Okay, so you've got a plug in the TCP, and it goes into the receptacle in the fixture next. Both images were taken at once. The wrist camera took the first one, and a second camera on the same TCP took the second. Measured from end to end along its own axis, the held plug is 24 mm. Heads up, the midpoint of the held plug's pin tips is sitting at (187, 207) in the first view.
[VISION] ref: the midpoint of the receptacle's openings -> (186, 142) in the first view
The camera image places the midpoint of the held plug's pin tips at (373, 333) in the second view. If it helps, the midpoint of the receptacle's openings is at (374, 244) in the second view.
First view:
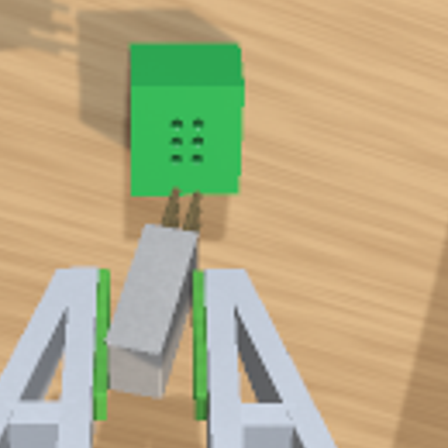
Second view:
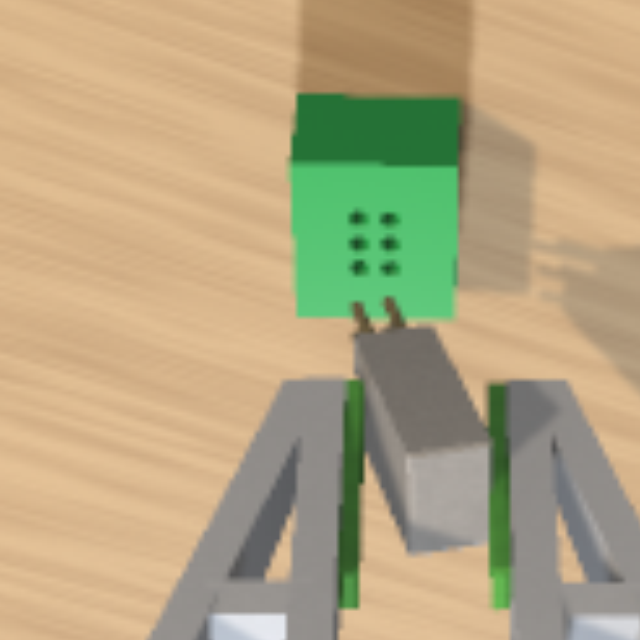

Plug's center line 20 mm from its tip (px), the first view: (143, 340)
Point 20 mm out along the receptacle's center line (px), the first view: (193, 245)
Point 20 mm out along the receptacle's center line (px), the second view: (363, 408)
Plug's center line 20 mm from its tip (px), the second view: (436, 468)
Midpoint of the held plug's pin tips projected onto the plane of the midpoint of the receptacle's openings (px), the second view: (379, 237)
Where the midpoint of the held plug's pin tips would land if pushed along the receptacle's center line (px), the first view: (183, 147)

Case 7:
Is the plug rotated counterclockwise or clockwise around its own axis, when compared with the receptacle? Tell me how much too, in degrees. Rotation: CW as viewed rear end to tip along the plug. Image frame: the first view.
0°

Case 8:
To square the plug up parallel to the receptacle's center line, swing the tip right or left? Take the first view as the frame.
Left

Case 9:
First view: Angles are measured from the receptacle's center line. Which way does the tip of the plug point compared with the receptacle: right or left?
Right

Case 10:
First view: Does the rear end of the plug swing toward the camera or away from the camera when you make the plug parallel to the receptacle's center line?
Toward

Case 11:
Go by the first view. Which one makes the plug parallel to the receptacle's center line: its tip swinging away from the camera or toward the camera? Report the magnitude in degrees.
Away, 10°

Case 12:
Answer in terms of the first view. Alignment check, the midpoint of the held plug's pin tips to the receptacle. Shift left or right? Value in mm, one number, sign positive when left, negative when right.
-0.5

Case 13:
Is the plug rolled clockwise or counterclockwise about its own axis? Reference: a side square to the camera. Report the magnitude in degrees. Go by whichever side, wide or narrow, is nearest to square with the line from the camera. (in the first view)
Counterclockwise, 12°

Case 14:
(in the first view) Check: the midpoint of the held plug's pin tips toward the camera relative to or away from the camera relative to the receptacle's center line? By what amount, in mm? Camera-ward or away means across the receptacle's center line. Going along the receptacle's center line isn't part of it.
Away, 0.7 mm
